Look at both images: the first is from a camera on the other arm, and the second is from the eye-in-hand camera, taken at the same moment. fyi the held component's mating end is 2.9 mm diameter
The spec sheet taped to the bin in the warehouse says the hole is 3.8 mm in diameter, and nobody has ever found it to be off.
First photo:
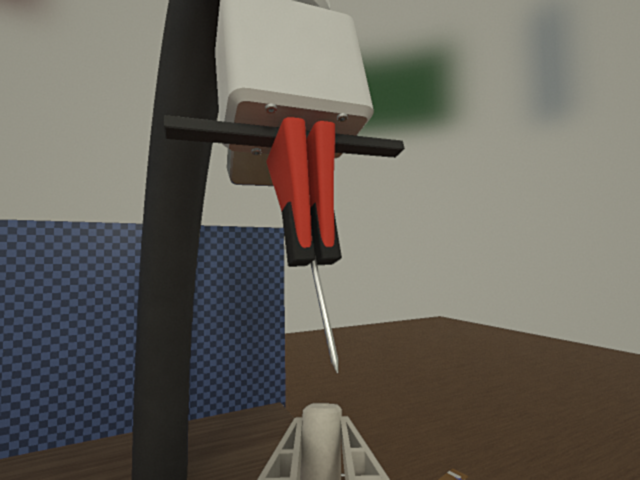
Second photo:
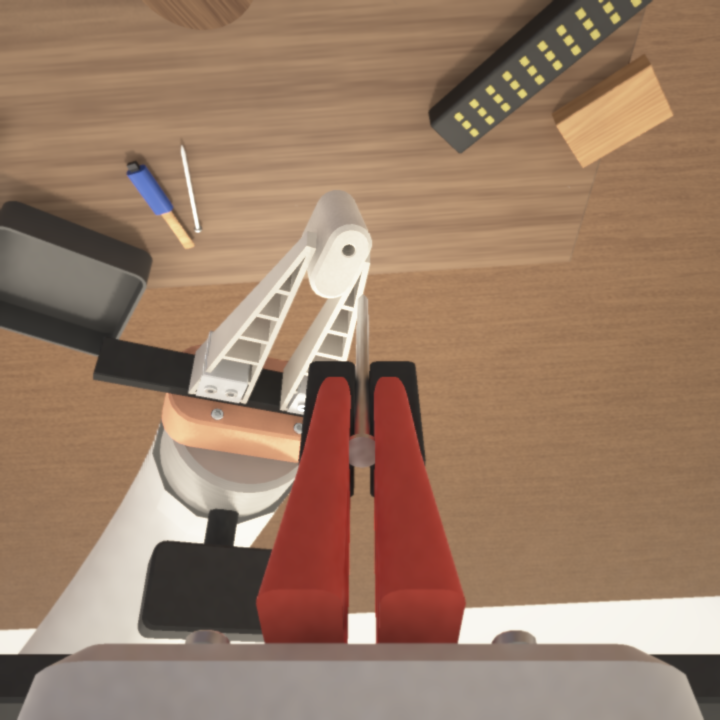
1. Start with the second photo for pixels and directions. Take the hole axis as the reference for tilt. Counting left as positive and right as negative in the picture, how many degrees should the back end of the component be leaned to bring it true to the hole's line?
-7°
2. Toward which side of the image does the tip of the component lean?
Right
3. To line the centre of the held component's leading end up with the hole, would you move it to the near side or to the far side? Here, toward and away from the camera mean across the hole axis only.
near side
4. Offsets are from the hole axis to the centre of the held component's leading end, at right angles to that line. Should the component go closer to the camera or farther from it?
Closer
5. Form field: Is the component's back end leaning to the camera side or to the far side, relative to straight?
The back end leans 13° to the camera side.
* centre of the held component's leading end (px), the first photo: (337, 372)
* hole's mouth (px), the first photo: (324, 404)
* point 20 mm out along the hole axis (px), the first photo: (325, 350)
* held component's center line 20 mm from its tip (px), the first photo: (326, 321)
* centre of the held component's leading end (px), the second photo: (362, 294)
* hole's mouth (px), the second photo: (348, 250)
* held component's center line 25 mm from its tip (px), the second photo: (362, 332)
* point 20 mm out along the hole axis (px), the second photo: (361, 285)
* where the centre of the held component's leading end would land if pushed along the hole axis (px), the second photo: (355, 274)
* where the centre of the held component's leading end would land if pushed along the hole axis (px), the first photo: (336, 406)
